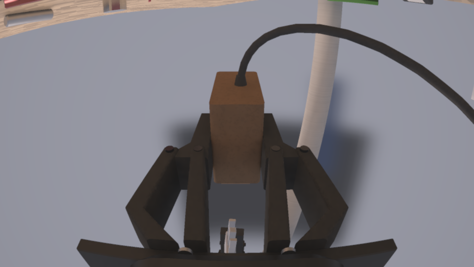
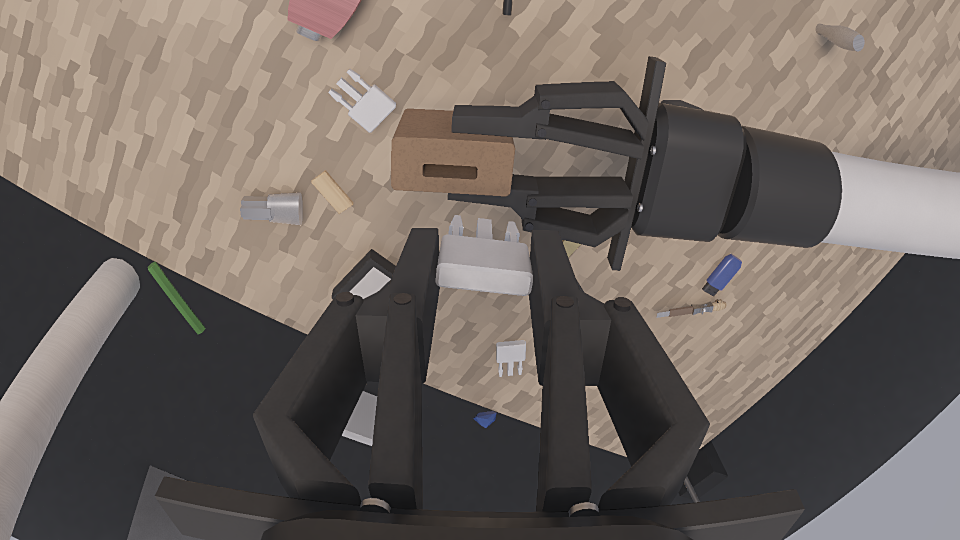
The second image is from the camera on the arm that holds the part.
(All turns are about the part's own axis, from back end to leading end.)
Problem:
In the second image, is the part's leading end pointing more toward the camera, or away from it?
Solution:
Away
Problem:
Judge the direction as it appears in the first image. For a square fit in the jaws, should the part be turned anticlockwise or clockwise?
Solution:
Clockwise
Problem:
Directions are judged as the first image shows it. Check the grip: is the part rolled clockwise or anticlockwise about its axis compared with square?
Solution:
Anticlockwise
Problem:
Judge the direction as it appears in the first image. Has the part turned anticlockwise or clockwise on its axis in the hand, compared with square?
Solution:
Anticlockwise
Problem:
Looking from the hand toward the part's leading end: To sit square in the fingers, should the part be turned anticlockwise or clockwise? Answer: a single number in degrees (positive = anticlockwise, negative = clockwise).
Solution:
6
